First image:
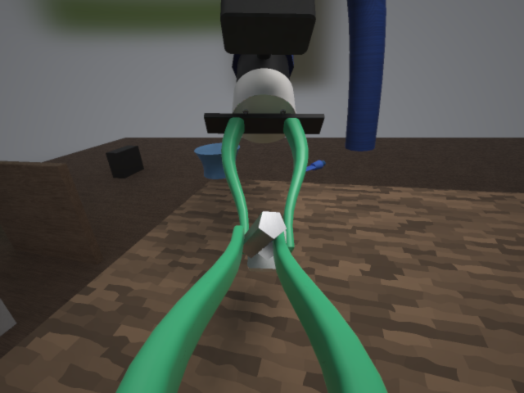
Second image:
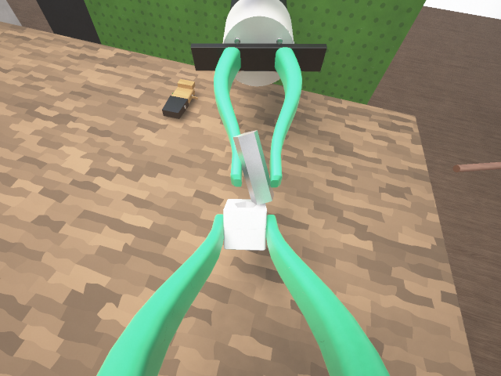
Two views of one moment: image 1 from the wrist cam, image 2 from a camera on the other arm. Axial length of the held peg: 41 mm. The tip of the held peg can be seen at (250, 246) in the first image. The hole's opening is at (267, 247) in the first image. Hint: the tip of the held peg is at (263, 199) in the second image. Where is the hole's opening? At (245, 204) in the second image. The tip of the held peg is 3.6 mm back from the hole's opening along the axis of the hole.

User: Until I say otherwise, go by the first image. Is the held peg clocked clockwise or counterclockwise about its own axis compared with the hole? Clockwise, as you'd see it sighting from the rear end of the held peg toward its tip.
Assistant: Counterclockwise

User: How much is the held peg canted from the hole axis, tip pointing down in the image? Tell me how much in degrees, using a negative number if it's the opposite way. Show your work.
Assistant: Tip at (250, 246)
30 mm back along its center line: (265, 230)
If it were straight, that would be at (249, 235)
The difference has a component of 5.4 px up in the image
At about 1.87 px/mm, that's 5.4 / 1.87 = 2.9 mm
Its rear end leans asin(2.9 / 30) = 6° that way, so its tip points down in the image
=> 6

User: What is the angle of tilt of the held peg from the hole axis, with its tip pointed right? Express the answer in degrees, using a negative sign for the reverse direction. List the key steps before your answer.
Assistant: Tip at (250, 246)
30 mm back along its center line: (265, 230)
If it were straight, that would be at (249, 235)
The difference has a component of 16.0 px right
At about 1.89 px/mm, that's 16.0 / 1.89 = 8.5 mm
Its rear end leans asin(8.5 / 30) = 16° that way, so its tip points left
=> -16
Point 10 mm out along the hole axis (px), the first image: (267, 245)
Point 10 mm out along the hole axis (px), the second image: (245, 188)
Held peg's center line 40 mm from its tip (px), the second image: (245, 135)
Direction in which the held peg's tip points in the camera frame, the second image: [0.27, 0.92, 0.27]
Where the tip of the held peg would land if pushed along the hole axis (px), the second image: (263, 205)
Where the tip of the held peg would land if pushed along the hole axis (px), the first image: (250, 247)

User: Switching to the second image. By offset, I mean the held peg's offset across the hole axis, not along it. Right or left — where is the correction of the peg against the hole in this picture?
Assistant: Left
